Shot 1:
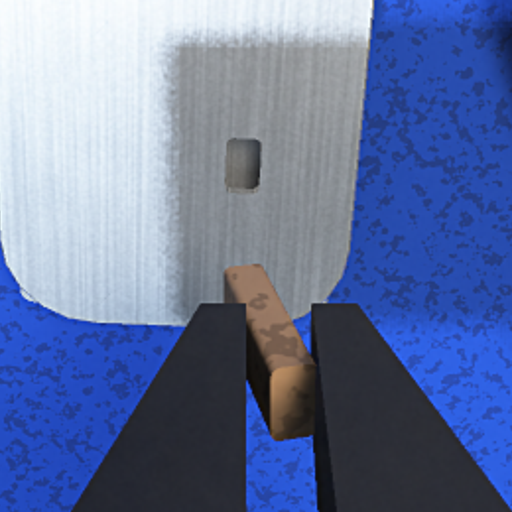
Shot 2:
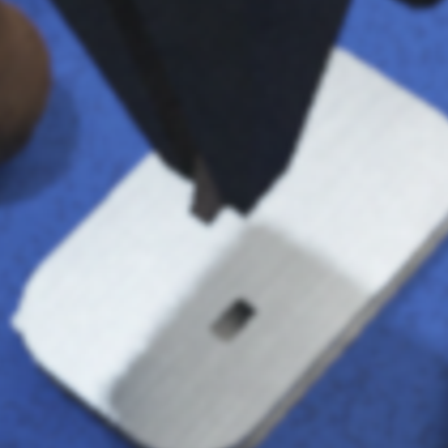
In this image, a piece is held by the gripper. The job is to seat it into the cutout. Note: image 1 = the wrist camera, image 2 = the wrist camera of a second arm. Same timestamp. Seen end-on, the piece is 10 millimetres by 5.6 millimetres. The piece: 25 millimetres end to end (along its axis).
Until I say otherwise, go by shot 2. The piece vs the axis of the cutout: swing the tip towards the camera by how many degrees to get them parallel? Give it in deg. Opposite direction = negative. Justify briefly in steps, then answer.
Tip at (213,202)
10 mm back along its center line: (218,180)
If it were straight, that would be at (206,174)
The difference has a component of 7.0 px towards the camera
At about 4.66 px/mm, that's 7.0 / 4.66 = 1.5 mm
Its back end leans asin(1.5 / 10) = 9° that way, so its tip points away from the camera
So: +9
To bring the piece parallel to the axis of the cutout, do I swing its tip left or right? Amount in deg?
right, 10°
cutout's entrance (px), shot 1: (243,166)
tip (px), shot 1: (243,298)
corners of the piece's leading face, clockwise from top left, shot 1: (223,267), (263,262), (263,328), (224,333)
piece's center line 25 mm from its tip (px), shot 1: (293,401)
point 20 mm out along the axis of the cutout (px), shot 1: (242,221)
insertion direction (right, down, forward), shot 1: [0.00, -0.44, 0.90]
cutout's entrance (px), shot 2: (233,320)
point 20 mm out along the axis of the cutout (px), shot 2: (222,276)
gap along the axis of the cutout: 46.2 mm
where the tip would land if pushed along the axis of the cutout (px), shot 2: (240,312)
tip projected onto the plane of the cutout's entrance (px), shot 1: (243,154)
